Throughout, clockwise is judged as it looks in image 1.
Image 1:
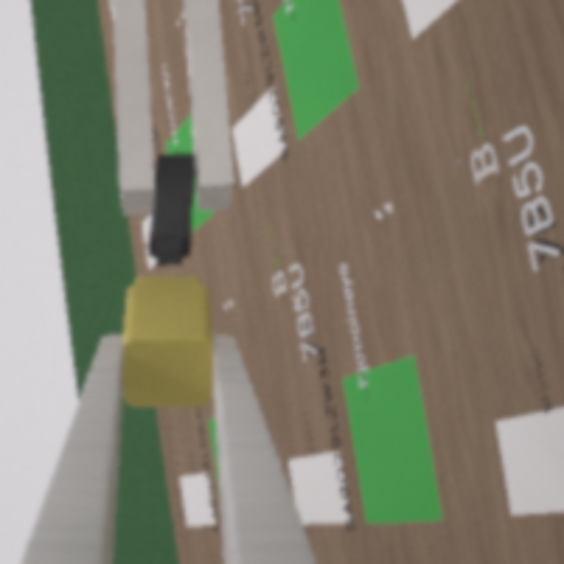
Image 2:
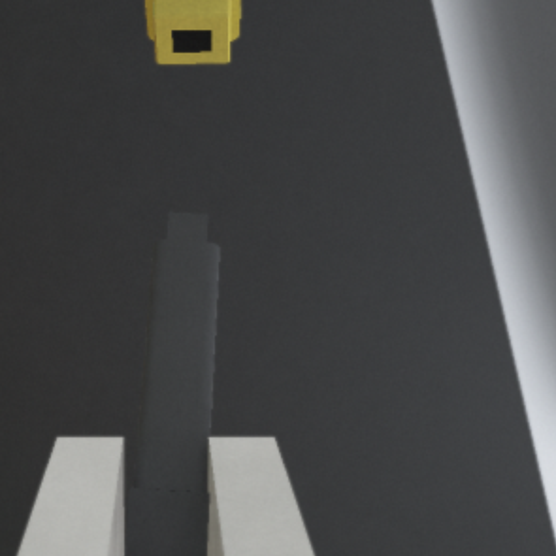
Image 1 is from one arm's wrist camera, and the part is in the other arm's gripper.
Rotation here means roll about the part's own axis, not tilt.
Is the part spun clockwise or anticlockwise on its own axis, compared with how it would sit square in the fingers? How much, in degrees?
0 degrees
